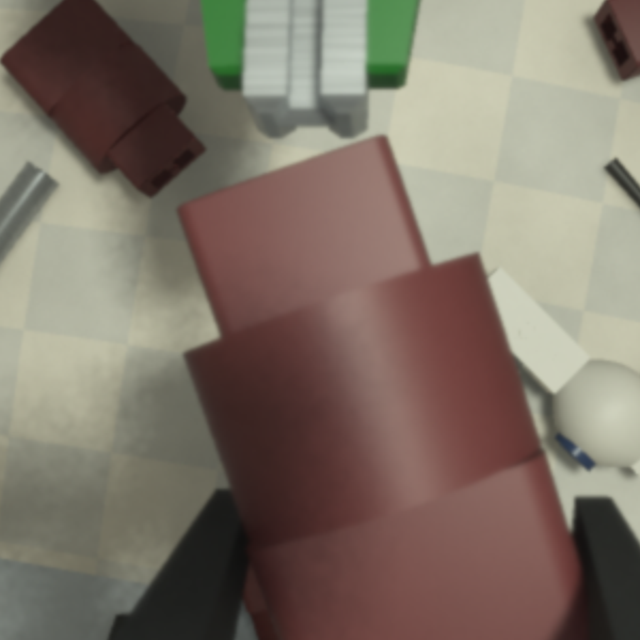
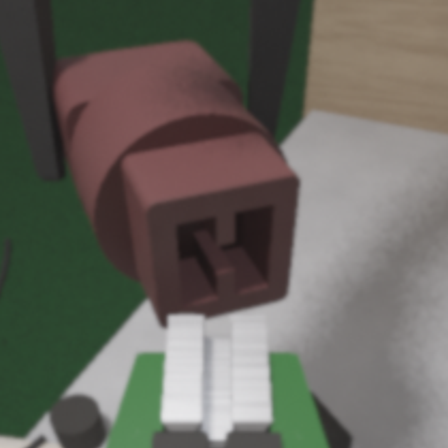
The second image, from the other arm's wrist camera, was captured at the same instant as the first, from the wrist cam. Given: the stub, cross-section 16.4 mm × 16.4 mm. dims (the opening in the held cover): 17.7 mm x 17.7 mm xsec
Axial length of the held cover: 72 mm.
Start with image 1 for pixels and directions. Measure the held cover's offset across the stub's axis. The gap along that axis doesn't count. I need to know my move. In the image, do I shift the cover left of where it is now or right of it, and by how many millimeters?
Right of it, 2.4 mm
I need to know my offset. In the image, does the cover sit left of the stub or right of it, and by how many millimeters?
Left of it, 2.4 mm
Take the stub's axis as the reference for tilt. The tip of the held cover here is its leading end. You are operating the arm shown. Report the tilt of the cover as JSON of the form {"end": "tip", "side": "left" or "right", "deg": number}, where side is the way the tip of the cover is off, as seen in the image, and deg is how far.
{"end": "tip", "side": "left", "deg": 20}
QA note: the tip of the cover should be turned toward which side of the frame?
Right
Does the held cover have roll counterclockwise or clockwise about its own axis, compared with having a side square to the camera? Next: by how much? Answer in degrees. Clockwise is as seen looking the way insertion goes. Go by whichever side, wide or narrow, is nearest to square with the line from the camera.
Counterclockwise, 3°
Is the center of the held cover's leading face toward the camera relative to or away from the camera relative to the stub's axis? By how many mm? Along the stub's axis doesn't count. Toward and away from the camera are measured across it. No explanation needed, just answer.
Toward, 9.2 mm
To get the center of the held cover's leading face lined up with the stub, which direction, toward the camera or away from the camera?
Away
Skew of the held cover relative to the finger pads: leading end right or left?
Left
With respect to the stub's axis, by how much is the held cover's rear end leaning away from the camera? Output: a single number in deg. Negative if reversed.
7
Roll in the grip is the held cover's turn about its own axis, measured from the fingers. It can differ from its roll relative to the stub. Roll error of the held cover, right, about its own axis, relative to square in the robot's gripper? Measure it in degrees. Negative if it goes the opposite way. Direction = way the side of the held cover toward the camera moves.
2
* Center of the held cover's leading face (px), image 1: (288,180)
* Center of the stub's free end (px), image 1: (307,126)
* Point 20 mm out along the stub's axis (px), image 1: (304,263)
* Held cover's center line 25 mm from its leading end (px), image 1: (349,358)
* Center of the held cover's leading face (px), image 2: (225,258)
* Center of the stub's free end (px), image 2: (217,336)
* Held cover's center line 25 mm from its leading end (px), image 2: (184,192)
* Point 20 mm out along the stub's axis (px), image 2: (217,259)
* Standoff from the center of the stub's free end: 10.5 mm
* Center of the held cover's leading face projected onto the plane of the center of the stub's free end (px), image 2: (226,302)
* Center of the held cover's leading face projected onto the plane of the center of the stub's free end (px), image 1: (290,105)
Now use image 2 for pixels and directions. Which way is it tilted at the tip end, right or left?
right
